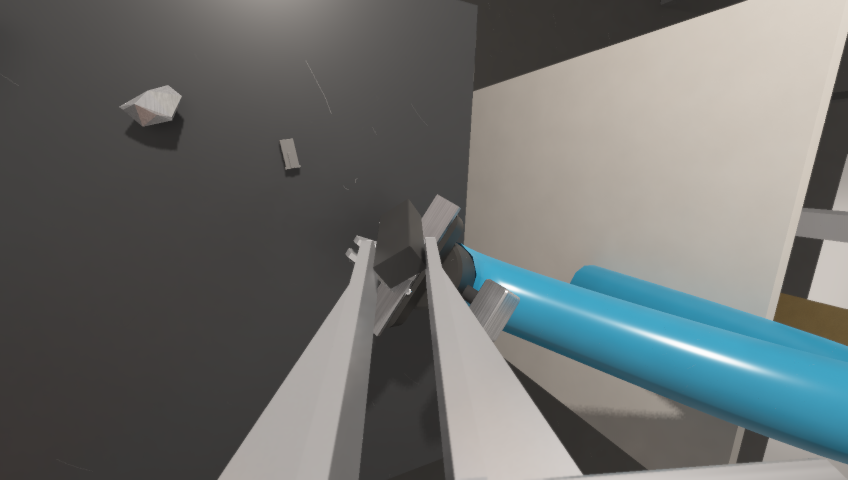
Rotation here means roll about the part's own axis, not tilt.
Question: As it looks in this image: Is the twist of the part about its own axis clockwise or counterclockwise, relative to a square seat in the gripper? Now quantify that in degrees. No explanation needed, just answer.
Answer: counterclockwise, 31°
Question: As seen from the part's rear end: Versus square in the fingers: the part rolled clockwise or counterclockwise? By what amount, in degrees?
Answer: counterclockwise, 31°
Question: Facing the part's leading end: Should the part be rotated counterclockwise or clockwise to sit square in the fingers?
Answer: counterclockwise
